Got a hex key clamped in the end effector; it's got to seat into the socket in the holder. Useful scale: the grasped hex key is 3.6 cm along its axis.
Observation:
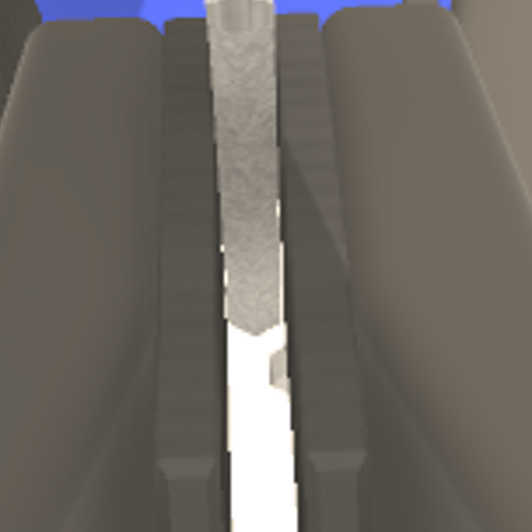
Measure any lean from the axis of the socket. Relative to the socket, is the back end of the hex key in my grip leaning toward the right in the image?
Yes

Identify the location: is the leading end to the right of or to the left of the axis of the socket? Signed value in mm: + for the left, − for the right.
1.5

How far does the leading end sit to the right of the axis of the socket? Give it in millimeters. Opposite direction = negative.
-1.5
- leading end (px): [254, 311]
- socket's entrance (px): [296, 366]
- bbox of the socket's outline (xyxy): [268, 338, 323, 393]
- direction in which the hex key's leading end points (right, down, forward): [0.02, 0.47, 0.88]
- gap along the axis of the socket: 8.1 mm
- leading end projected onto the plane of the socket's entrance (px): [269, 368]
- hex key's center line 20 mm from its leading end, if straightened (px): [211, 141]
